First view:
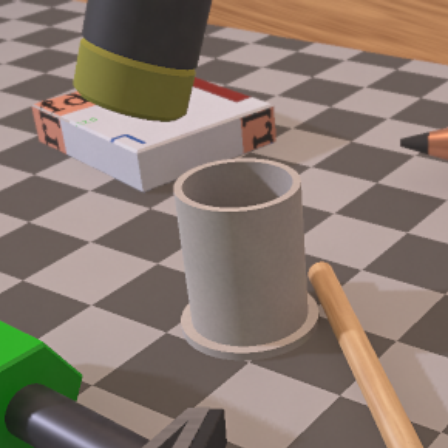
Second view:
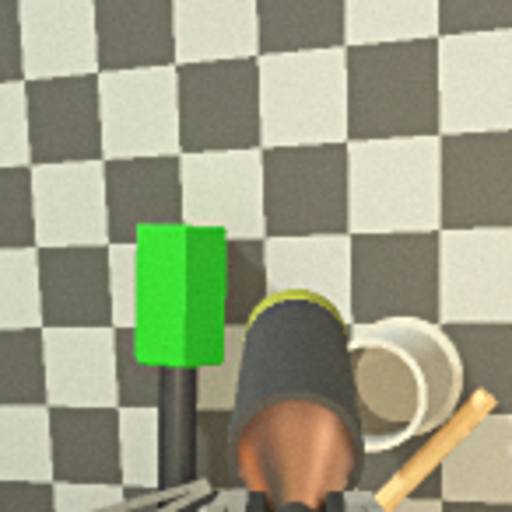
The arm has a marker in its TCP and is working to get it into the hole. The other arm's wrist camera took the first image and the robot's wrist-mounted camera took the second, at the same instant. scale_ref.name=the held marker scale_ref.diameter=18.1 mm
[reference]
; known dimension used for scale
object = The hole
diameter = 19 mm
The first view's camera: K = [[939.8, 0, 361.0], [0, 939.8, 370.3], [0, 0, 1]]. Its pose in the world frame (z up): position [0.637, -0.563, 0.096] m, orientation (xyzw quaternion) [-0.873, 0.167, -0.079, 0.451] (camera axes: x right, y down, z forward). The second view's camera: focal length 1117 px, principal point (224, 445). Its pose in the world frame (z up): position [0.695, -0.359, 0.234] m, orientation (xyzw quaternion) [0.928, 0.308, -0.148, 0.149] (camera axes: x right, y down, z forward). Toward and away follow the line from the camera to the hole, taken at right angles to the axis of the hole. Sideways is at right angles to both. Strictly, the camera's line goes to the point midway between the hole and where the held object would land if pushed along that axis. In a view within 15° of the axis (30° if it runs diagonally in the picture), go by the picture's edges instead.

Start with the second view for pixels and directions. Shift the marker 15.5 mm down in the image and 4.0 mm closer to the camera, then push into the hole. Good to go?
Not yet. Swing the marker's tail end 16 degrees up in the image and 12 degrees farther from the camera, pivoting on its leading end. Then make that move, and push it straight in.
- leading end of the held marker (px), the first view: (129, 103)
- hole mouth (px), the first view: (237, 183)
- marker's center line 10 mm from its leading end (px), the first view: (142, 41)
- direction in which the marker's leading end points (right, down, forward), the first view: [-0.30, 0.86, 0.42]
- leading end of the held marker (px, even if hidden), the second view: (295, 336)
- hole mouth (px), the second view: (370, 395)
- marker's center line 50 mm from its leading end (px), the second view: (295, 432)
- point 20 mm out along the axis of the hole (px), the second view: (341, 411)
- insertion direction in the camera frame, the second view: [0.37, -0.18, 0.91]
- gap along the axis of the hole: 14.8 mm
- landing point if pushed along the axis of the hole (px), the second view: (319, 329)
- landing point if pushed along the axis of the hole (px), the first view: (143, 188)
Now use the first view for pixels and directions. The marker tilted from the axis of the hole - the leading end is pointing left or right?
left
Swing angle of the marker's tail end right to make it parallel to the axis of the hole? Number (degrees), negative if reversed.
-20
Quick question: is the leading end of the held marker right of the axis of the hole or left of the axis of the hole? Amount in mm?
left, 15.9 mm
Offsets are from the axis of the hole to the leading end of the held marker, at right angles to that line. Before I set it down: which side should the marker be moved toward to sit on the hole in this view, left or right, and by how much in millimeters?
Right, 15.9 millimeters
